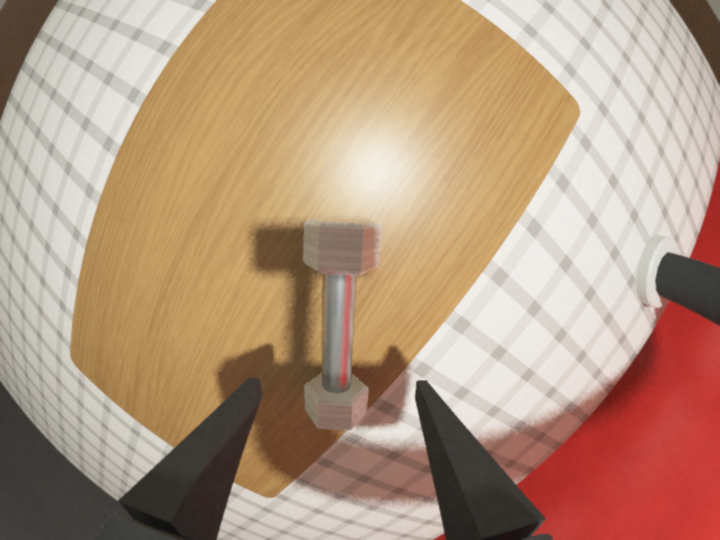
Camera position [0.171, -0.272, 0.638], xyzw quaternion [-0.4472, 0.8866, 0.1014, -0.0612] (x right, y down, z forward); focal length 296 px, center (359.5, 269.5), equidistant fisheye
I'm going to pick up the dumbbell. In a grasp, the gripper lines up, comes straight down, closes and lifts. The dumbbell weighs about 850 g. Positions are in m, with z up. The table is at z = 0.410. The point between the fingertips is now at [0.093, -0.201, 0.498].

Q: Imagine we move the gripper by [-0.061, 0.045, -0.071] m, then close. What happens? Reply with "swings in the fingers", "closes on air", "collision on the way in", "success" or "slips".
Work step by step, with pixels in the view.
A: Open fingertips: [294, 407] and [394, 408]
Their height above the table: 0.017 m
Way in: clear.
The fingers overlap it by 0.030 m from their tips.
Width at the pads: 0.053 m
Once gripped, the pads press on it head-on.
Weight: about 850 g
Center of mass: [338, 331], 0.082 m horizontally from the middle of where it's gripped
That's more twist than the pads can resist.
Answer: swings in the fingers
